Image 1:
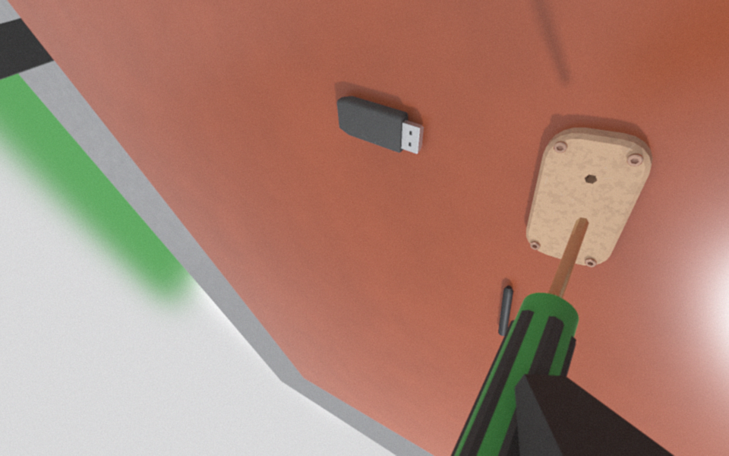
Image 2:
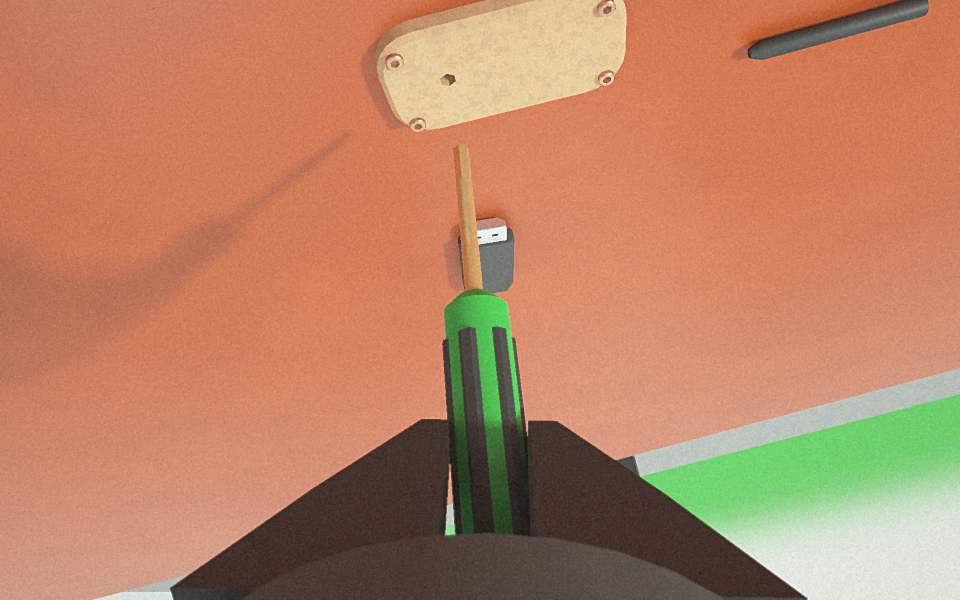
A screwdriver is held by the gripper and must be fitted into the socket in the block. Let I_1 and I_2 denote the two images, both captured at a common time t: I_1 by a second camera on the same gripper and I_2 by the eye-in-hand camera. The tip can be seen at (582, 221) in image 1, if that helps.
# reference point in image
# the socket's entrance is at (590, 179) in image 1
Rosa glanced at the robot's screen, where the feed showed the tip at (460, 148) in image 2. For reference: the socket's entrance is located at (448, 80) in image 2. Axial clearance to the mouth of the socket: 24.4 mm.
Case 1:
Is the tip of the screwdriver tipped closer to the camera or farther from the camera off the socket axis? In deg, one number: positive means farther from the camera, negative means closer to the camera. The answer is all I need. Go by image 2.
0
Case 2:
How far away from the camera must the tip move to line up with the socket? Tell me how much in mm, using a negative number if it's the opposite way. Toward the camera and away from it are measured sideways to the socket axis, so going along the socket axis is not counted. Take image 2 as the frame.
2.2
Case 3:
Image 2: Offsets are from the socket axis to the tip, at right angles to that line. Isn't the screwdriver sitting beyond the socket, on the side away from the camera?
No
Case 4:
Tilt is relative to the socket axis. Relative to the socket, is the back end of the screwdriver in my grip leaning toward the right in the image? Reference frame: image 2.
No
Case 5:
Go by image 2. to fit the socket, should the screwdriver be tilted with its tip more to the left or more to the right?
left
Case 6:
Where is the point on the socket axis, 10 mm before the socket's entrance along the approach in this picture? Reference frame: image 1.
(584, 194)
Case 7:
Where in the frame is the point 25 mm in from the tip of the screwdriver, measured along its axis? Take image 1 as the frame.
(564, 269)
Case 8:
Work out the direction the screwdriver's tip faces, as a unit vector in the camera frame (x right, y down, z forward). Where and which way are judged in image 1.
[0.57, -0.56, 0.60]
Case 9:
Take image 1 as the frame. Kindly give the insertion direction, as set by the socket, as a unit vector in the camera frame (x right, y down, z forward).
[0.56, -0.62, 0.55]
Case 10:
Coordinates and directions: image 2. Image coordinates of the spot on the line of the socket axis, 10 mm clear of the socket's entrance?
(453, 109)
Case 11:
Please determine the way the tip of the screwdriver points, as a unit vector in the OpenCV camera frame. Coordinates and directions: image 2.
[-0.09, -0.89, 0.46]
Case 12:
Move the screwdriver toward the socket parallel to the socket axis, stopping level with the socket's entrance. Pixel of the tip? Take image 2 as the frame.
(445, 73)
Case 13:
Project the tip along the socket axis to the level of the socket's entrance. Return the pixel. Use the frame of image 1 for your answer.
(597, 180)
